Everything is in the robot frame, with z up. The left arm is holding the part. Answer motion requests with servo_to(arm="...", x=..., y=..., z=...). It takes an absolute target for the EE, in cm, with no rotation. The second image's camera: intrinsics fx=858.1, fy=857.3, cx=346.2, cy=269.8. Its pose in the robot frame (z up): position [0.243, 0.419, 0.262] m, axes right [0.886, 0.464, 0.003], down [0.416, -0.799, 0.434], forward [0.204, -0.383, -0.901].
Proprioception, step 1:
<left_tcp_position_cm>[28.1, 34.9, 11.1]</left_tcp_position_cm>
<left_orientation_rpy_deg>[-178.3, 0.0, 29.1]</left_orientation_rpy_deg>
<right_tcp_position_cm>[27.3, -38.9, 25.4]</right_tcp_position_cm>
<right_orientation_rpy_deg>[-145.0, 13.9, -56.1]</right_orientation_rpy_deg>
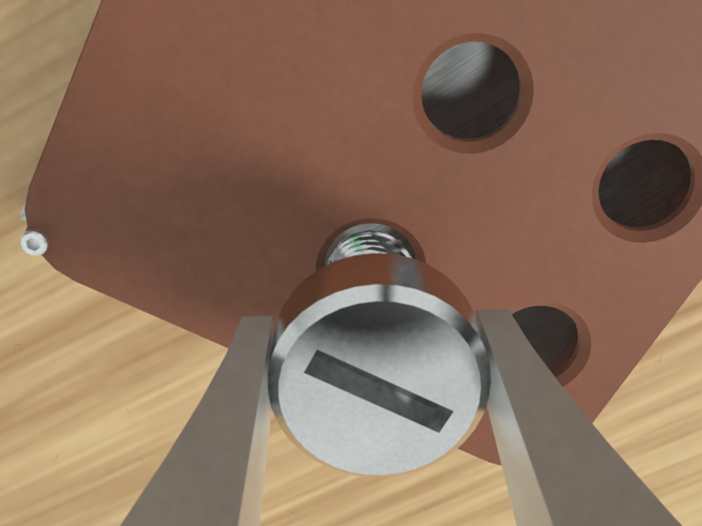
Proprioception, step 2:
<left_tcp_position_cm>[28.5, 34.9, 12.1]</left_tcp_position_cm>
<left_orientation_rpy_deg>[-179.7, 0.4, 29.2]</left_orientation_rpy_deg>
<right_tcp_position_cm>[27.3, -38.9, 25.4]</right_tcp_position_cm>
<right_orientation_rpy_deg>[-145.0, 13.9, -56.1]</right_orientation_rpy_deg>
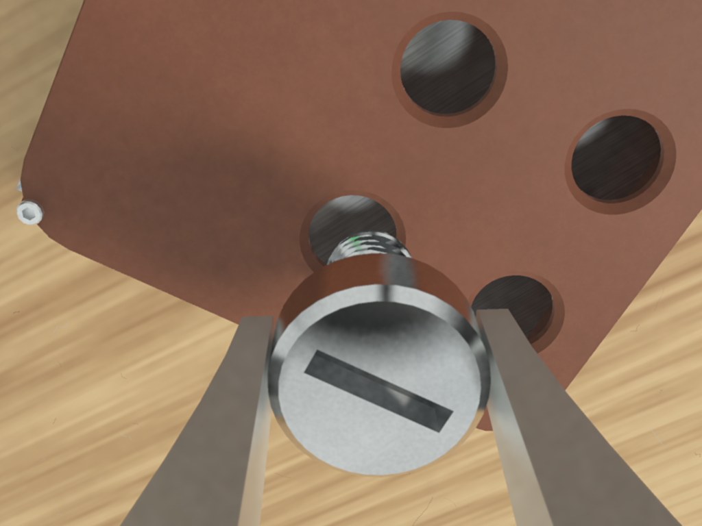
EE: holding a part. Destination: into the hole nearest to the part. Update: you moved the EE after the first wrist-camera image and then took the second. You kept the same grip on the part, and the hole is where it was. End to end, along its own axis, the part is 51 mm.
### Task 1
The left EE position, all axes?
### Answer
[28.5, 34.9, 12.1]
